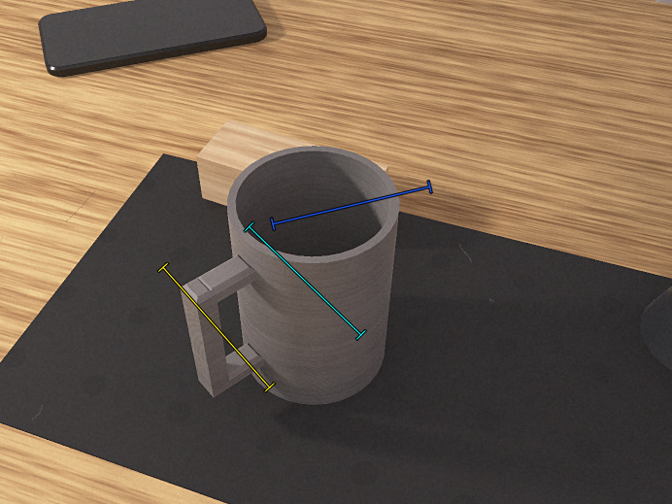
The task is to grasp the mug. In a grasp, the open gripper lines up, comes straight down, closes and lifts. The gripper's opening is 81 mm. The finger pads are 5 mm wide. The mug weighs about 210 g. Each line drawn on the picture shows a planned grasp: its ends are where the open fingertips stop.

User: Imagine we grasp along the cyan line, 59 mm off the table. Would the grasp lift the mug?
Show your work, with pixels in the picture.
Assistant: Open fingertips: [249, 226] and [361, 334]
Way in: clear.
The fingers overlap it by 39 mm from their tips.
Width at the pads: 68 mm
Once gripped, the pads press on it about 10° from head-on.
Weight: about 210 g
Center of mass: [303, 295], 4 mm horizontally from the middle of where it's gripped
The pads can hold that.
Answer: Yes
